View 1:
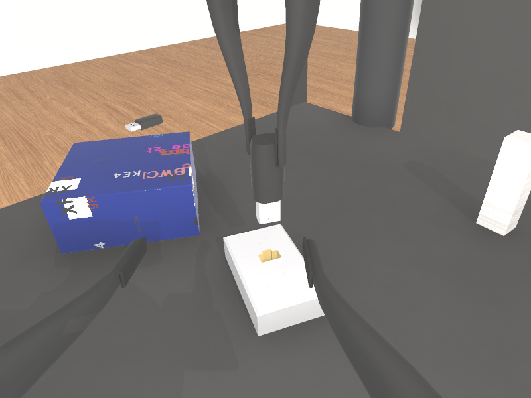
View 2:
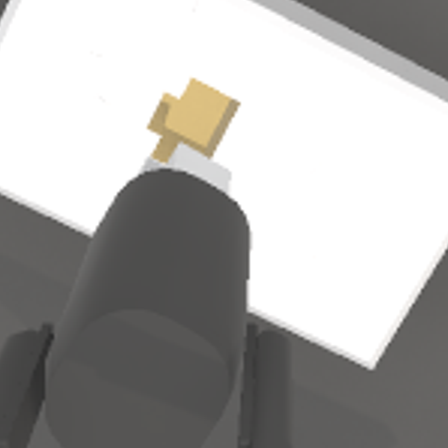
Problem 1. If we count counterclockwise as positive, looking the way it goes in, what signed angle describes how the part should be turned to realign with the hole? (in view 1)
3.8°
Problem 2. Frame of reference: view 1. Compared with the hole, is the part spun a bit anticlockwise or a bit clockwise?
clockwise
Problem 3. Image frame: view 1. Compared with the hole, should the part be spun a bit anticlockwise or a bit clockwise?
anticlockwise
